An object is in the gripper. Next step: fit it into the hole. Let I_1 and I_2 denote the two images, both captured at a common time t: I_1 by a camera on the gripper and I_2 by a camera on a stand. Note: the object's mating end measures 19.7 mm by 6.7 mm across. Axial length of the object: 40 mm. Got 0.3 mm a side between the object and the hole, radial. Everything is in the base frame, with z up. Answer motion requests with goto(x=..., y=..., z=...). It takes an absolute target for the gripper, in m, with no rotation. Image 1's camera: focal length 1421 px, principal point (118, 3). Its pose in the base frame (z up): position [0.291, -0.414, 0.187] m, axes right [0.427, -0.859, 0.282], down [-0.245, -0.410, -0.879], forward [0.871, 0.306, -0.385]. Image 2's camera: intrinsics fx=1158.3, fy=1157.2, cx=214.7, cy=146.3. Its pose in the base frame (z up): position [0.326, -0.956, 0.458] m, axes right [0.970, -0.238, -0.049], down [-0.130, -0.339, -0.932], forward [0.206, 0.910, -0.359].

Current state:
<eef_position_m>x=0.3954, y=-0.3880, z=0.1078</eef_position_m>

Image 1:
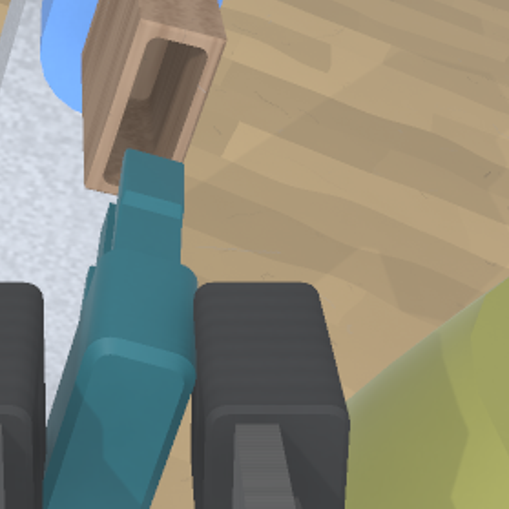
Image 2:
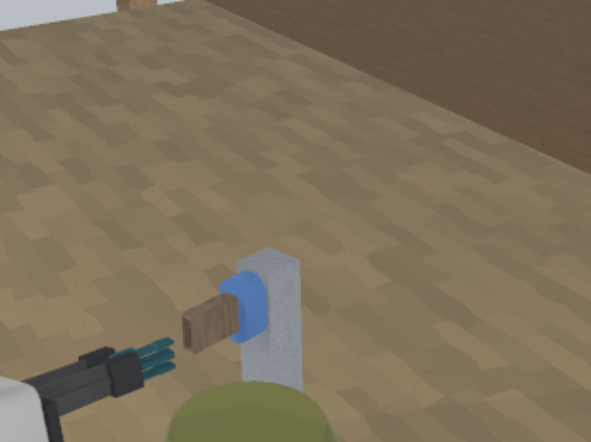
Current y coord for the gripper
-0.3880
